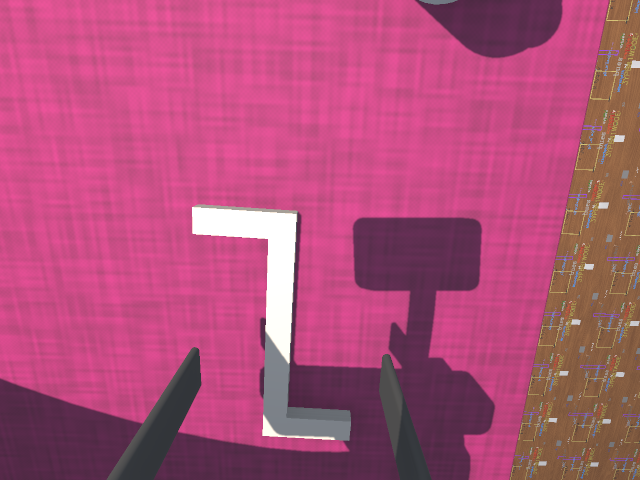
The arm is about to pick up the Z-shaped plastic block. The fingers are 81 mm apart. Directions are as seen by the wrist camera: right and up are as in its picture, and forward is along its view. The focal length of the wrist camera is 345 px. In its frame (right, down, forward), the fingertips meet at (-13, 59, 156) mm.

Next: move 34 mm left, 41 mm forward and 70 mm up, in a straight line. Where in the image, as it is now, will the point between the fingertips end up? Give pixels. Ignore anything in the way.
(236, 220)

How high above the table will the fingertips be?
22 mm

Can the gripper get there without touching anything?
Yes.

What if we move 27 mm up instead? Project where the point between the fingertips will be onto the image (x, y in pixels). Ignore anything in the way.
(290, 309)

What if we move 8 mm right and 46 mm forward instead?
(311, 340)

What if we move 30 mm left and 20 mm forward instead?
(234, 355)
